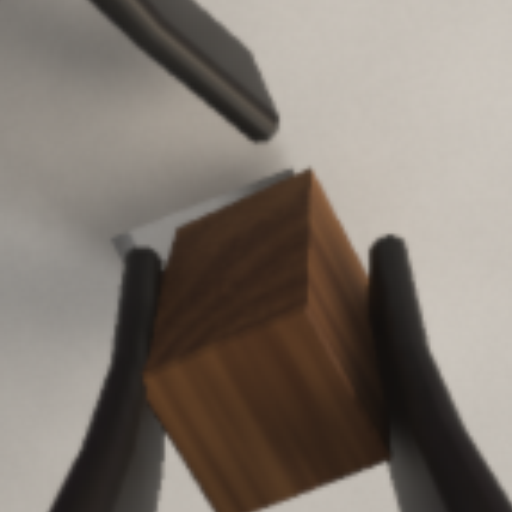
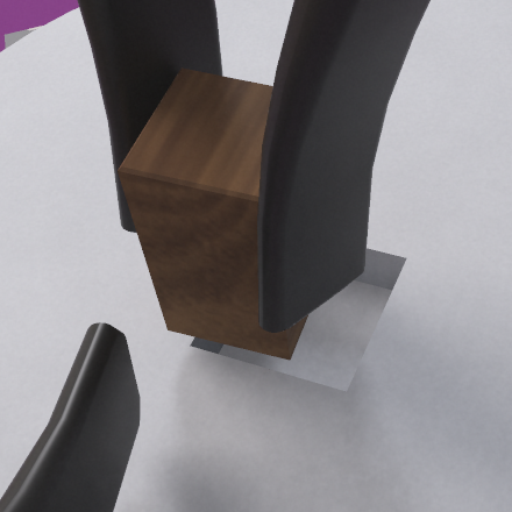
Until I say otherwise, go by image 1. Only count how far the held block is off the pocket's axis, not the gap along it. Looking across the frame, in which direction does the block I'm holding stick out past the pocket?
To the right.
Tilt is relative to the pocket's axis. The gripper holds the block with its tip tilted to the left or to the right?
The tip is tilted to the right.
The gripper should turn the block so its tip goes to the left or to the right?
So the tip goes to the left.
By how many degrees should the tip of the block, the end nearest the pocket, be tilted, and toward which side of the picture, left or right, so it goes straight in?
4° to the left
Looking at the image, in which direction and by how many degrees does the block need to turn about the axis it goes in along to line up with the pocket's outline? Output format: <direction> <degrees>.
clockwise 5
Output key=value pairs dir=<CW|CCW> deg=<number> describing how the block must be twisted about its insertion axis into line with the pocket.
dir=CW deg=5
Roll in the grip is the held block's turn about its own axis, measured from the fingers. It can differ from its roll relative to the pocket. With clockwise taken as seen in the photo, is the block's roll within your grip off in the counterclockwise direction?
Yes
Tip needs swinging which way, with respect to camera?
Away from the camera.
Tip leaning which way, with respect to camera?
Toward the camera.
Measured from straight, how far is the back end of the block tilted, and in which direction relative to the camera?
2°, away from the camera
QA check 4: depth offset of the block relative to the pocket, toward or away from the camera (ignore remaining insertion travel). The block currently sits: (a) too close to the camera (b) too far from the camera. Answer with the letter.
a
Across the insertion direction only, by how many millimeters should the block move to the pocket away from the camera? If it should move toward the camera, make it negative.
+4.6 mm
